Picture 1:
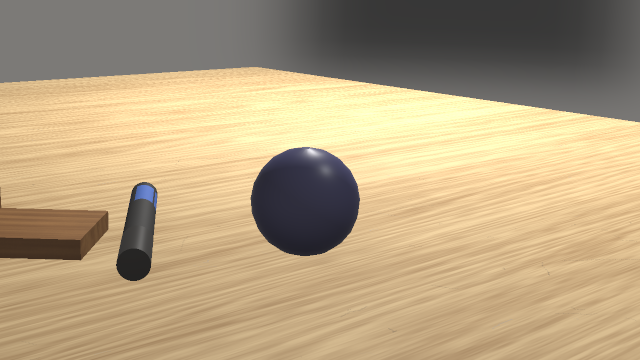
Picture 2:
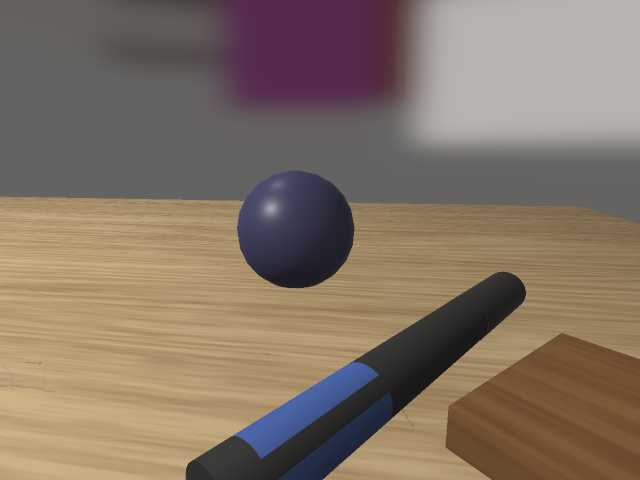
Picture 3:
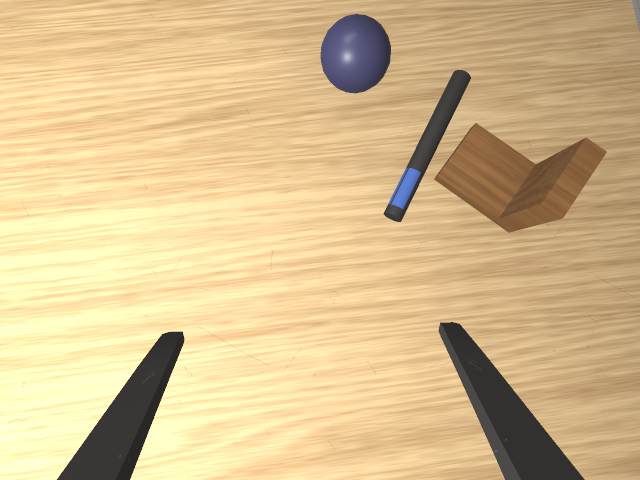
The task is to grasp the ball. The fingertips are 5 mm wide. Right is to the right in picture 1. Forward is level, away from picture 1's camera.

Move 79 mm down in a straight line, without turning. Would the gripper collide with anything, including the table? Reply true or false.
false
